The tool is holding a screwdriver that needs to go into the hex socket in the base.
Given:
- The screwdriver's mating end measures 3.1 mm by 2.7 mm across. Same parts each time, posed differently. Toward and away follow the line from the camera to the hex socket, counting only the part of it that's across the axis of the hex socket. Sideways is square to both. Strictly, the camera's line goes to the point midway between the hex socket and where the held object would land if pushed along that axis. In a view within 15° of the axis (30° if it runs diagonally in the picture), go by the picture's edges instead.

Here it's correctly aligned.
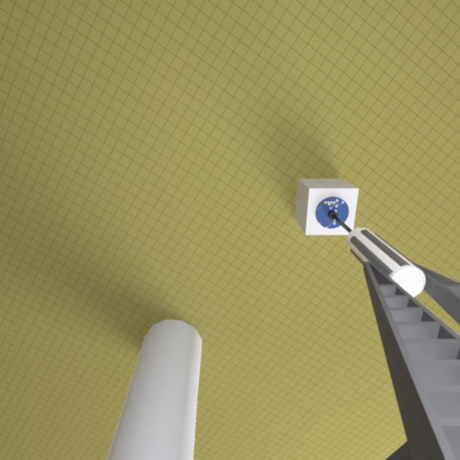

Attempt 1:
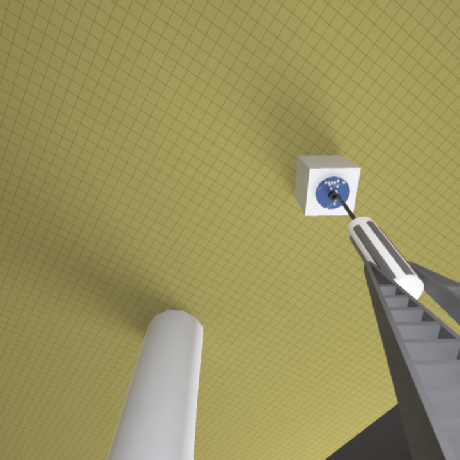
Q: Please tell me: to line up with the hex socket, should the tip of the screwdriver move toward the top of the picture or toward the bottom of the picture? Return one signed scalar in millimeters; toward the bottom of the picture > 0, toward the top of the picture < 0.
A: 4
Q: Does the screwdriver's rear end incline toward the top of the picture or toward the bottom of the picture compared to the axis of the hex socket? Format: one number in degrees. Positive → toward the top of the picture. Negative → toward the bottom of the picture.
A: -6.4

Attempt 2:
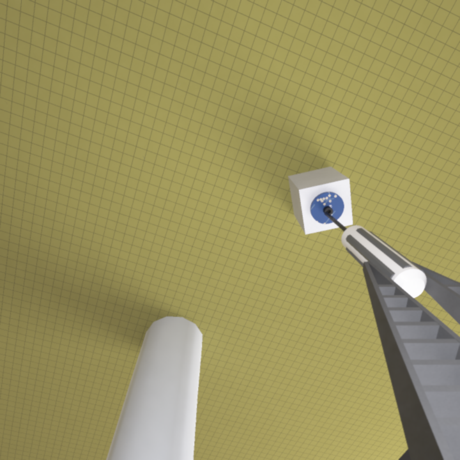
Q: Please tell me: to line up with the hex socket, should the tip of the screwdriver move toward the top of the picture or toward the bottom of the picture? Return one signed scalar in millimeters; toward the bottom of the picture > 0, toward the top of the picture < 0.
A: -1
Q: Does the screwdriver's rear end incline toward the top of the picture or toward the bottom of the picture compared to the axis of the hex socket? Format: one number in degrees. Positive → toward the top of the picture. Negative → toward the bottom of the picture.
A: 1.6

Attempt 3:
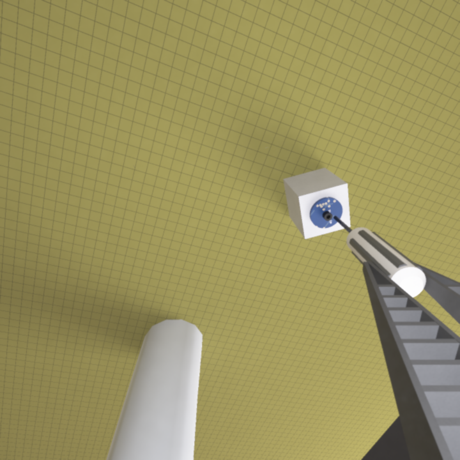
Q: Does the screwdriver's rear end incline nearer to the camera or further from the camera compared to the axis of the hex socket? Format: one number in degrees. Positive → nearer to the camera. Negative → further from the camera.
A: 9.7

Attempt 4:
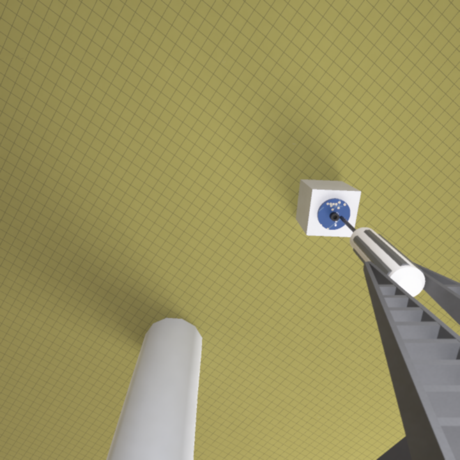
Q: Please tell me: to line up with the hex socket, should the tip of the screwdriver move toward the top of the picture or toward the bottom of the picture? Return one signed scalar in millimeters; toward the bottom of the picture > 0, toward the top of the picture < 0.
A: 2
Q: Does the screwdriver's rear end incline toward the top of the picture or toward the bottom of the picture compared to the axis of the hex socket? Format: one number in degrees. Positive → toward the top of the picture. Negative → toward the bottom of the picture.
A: 0.0

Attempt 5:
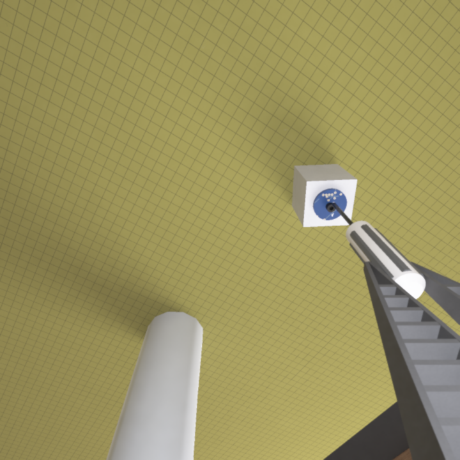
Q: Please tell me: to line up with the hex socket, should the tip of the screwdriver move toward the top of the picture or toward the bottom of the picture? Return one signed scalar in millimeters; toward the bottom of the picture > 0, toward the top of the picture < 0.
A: 5
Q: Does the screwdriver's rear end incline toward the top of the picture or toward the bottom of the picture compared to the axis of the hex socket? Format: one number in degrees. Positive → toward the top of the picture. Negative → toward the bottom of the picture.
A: 0.0
